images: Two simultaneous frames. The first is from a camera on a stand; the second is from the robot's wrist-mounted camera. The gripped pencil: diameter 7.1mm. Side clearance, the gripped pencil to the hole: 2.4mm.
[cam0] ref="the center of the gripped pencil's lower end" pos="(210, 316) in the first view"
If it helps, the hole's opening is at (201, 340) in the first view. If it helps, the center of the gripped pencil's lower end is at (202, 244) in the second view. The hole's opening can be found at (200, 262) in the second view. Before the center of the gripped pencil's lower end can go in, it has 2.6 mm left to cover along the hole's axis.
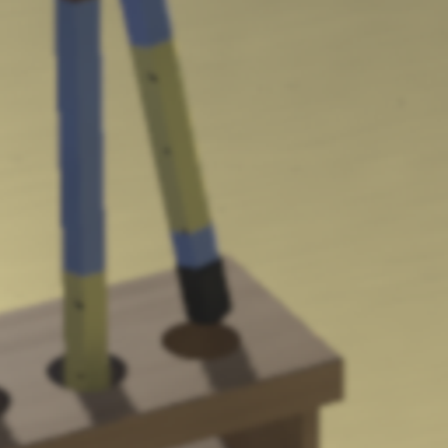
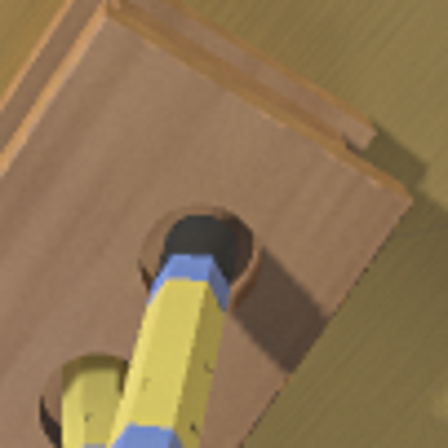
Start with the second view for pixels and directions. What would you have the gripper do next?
Swing the gripped pencil's tail end 9.5° right and 3.6° towards the camera, pivoting on its leading end. Move the gripped pencil 2.6 mm away from the camera. Then push it straight in.
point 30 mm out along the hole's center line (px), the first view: (200, 156)
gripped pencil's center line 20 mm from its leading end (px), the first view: (185, 197)
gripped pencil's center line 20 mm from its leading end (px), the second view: (181, 328)
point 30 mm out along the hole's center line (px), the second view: (220, 367)
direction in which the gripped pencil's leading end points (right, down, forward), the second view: [0.23, -0.28, 0.93]
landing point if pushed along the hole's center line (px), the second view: (200, 236)
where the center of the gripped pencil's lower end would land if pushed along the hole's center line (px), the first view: (210, 332)
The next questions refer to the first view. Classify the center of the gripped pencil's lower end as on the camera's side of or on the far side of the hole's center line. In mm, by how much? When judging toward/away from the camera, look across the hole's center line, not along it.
2.3 mm to the far side
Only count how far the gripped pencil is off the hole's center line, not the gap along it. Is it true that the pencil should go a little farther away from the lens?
No
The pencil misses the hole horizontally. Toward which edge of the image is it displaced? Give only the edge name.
right
